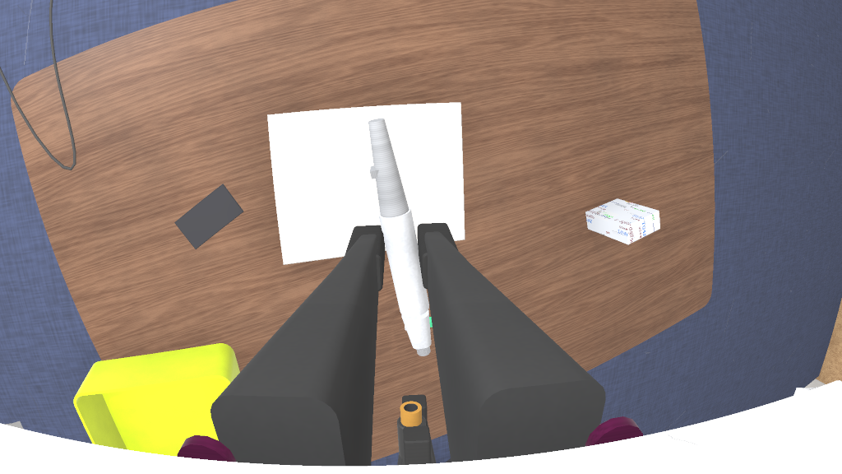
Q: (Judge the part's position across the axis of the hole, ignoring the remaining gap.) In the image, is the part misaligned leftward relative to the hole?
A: No

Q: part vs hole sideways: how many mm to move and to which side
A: 5.3 mm, left

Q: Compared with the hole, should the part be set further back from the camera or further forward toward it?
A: Further back

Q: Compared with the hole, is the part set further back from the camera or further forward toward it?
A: Further forward

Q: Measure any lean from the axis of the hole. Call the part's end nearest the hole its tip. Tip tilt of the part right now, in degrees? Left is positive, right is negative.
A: -8°

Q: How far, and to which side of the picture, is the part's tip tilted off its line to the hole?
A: 8° to the right

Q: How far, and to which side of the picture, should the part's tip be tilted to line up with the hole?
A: 8° to the left

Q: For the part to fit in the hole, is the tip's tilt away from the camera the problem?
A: Yes

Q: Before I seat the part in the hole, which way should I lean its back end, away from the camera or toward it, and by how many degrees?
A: Away from the camera, by 8 degrees.
